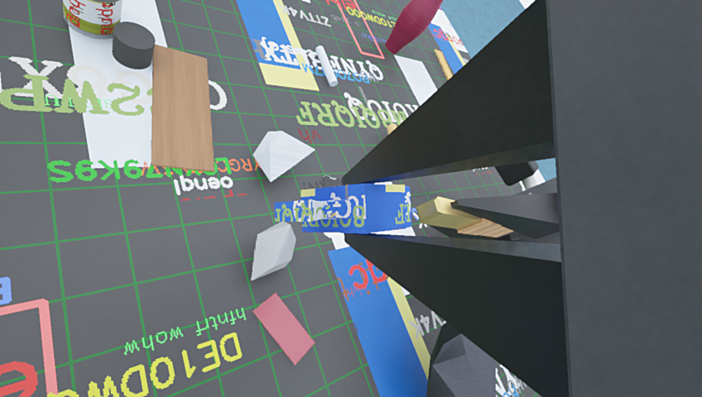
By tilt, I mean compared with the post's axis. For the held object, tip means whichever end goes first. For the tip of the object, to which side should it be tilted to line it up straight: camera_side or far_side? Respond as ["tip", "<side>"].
["tip", "camera_side"]

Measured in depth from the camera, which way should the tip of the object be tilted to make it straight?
Toward the camera

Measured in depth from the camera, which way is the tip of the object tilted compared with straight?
Away from the camera

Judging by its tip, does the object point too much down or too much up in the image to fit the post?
up

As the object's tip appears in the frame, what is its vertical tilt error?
Tip tilted up

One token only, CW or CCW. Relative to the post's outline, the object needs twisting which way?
CCW

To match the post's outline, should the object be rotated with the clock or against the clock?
against

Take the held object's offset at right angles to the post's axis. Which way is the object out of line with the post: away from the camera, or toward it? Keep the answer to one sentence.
It is out of line away from the camera.

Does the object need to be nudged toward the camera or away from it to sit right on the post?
Toward it

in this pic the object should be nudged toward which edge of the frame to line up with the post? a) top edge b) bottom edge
a

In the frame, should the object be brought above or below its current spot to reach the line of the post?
Above
